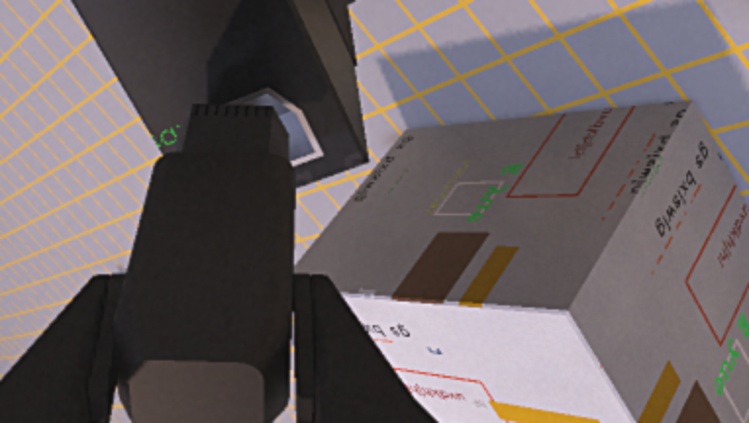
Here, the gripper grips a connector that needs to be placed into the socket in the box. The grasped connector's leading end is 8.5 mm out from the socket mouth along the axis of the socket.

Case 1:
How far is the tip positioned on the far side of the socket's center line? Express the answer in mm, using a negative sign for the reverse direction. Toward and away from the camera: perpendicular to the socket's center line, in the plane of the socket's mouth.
-5
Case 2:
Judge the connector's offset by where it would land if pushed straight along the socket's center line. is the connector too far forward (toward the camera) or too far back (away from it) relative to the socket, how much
too far forward, 5 mm
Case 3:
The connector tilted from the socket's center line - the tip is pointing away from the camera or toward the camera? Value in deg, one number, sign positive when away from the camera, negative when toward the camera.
1
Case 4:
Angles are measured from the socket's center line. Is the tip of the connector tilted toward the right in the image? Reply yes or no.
yes
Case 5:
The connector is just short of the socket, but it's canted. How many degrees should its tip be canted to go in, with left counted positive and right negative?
+2°
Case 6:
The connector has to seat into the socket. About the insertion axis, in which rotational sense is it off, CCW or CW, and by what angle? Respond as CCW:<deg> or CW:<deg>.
CW:24
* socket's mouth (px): (249, 139)
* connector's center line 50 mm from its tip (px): (204, 347)
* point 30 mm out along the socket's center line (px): (246, 244)
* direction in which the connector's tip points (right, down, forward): [0.04, -0.49, 0.87]
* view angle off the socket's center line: 33°
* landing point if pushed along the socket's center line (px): (234, 114)
